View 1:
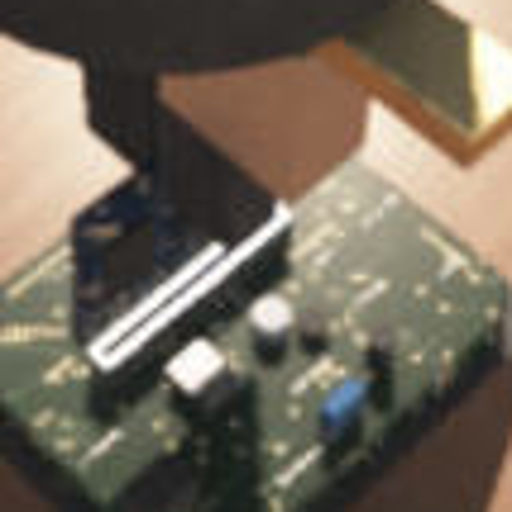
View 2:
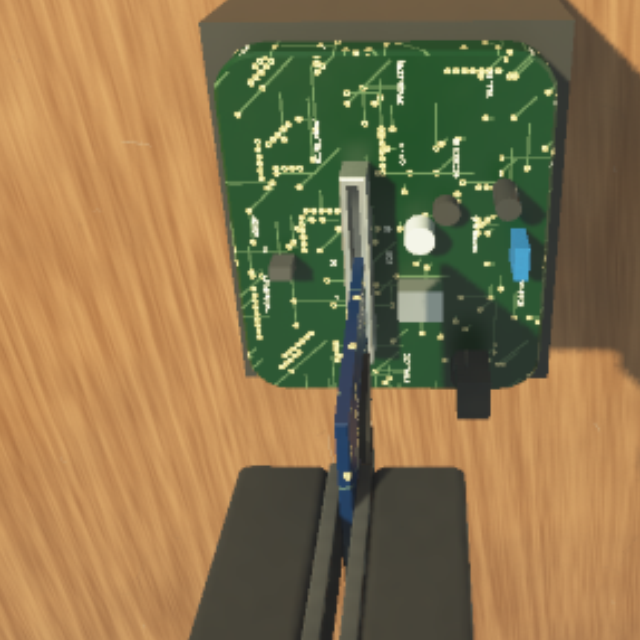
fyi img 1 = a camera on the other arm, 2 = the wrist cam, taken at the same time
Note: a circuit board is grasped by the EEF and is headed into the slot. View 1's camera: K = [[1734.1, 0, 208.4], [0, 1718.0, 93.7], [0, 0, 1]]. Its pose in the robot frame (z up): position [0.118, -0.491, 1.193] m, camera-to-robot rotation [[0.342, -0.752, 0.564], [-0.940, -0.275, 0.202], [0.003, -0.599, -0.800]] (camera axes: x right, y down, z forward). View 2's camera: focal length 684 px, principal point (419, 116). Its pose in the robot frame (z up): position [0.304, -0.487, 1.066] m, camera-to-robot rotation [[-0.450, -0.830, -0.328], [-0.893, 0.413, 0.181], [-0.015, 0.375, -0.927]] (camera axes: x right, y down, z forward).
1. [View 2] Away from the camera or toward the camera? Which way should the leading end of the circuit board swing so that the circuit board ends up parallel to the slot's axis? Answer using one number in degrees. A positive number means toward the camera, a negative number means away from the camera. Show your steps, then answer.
Leading end at (363, 352)
30 mm back along its center line: (351, 514)
If it were straight, that would be at (341, 518)
The difference has a component of 4.7 px toward the camera
At about 5.67 px/mm, that's 4.7 / 5.67 = 0.8 mm
Its rear end leans asin(0.8 / 30) = 2° that way, so its leading end points away from the camera
So: 2
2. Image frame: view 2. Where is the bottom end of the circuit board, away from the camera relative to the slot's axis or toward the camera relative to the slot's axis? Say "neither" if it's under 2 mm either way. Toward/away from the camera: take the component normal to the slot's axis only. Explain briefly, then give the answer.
View 2: leading end at (363, 352), slot at (356, 277)
View 1: leading end at (171, 271), slot at (192, 281)
Let g be the gap along the axis, d the offset away from view 2's camera, and s the offset to the right in view 2
s ≈ 3.0 mm
In view 2 it looks 11.7 mm out along the axis: 0.58 g + 0.81 d - 0.02 s = 11.7
In view 1 it looks 1.5 mm out along the axis: 0.51 g - 0.48 d - 0.72 s = 1.5
Solving: g = 12.5 mm, d = 5.6 mm
So: Away
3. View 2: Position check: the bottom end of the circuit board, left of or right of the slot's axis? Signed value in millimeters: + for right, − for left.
3.0
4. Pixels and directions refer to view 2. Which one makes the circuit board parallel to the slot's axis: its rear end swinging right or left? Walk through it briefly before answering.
Leading end at (363, 352)
30 mm back along its center line: (351, 514)
If it were straight, that would be at (341, 518)
The difference has a component of 8.7 px right
At about 7.99 px/mm, that's 8.7 / 7.99 = 1.1 mm
Its rear end leans asin(1.1 / 30) = 2° that way, so its leading end points left
So: Left
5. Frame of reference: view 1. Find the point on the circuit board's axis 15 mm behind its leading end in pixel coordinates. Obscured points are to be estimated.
(174, 217)
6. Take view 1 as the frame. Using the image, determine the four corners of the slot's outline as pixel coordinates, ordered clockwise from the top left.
(97, 350), (273, 207), (282, 215), (107, 359)
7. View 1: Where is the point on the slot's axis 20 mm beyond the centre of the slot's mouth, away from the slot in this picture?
(192, 210)
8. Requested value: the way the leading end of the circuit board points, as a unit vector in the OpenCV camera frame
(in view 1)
[-0.05, 0.59, 0.81]
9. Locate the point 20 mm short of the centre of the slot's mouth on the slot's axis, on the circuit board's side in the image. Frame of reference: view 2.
(343, 355)
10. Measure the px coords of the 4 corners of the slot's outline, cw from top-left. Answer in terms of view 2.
(345, 185), (358, 185), (366, 359), (355, 359)
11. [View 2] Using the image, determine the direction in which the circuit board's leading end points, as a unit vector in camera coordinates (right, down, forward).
[-0.03, -0.35, 0.93]
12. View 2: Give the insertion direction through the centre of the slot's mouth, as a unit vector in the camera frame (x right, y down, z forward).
[0.01, -0.37, 0.93]
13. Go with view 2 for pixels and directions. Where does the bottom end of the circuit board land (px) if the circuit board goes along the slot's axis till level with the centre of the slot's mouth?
(369, 305)
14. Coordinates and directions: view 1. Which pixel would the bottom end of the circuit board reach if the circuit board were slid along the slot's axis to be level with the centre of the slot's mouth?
(172, 313)
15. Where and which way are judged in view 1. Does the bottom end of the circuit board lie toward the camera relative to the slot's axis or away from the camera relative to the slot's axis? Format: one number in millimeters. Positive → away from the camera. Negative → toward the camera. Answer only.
-5.6
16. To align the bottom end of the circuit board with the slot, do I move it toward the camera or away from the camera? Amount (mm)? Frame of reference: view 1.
Away, 5.6 mm
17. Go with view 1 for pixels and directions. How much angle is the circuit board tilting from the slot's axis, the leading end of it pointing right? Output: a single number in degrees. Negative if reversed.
-2
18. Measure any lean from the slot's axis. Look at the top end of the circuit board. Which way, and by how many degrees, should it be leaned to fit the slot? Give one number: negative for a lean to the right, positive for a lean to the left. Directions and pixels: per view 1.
+2°
